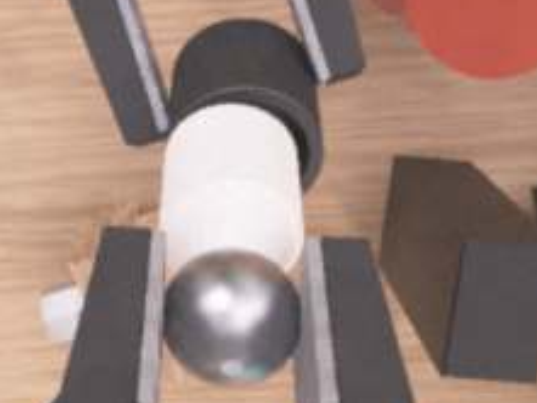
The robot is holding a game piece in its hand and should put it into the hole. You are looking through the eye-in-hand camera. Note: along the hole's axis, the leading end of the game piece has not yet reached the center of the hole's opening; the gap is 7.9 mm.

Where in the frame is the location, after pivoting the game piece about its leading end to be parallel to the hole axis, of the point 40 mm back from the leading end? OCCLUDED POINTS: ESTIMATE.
x=231, y=348

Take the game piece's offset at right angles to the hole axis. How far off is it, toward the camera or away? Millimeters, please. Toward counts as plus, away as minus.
+5 mm

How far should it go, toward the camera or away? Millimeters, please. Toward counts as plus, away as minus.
-5 mm

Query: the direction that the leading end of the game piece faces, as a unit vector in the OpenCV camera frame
[0.06, -0.57, 0.82]

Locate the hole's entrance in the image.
x=244, y=155

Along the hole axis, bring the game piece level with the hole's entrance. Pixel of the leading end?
x=230, y=129

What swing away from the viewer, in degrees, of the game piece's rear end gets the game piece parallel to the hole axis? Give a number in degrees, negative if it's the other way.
0

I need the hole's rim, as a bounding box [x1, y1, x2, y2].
[179, 100, 309, 207]

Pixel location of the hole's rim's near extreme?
x=244, y=100

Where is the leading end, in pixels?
x=230, y=158

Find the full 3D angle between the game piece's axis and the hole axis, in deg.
0°
